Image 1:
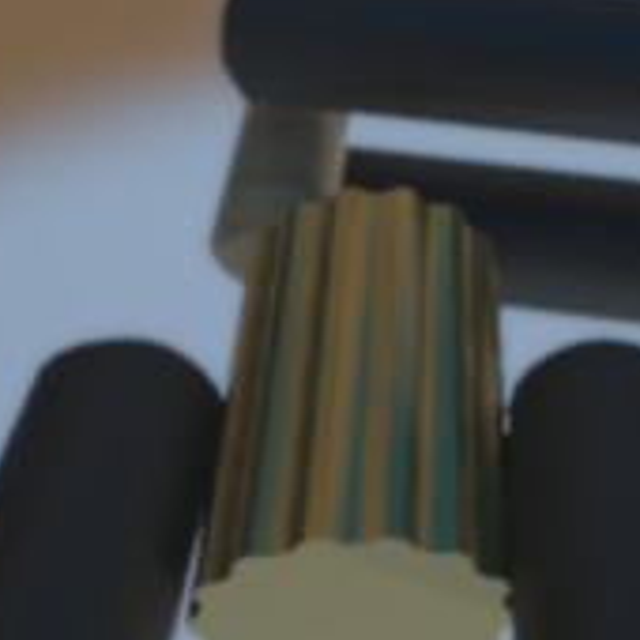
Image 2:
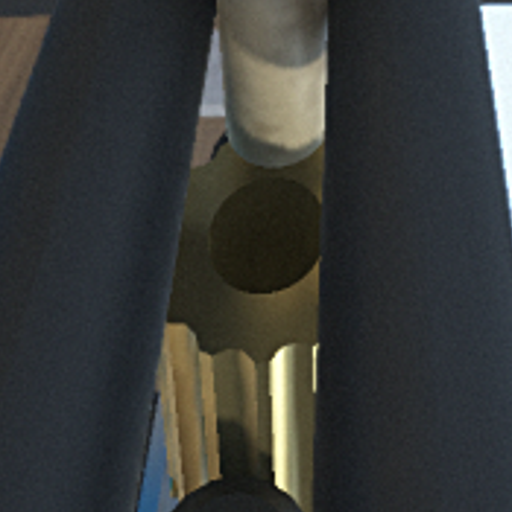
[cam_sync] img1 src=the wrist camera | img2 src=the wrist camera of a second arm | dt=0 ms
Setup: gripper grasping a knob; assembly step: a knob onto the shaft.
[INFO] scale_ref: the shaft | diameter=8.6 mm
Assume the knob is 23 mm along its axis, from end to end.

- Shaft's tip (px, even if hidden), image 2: (279, 128)
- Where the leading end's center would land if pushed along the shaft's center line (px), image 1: (375, 260)
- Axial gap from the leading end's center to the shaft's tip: 1 mm
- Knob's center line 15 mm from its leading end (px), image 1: (362, 477)
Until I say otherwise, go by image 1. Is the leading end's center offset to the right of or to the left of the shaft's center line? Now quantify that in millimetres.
8 mm right
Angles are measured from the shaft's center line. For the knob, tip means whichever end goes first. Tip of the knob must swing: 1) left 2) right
2
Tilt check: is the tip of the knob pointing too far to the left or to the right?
left
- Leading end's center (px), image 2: (268, 231)
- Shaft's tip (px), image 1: (266, 261)
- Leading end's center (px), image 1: (373, 273)
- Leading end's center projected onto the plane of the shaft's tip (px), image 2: (267, 221)
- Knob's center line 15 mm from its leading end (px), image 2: (273, 364)
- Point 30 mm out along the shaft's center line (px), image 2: (289, 352)
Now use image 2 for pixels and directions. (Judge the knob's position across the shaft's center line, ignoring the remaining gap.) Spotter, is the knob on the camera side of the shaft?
Yes
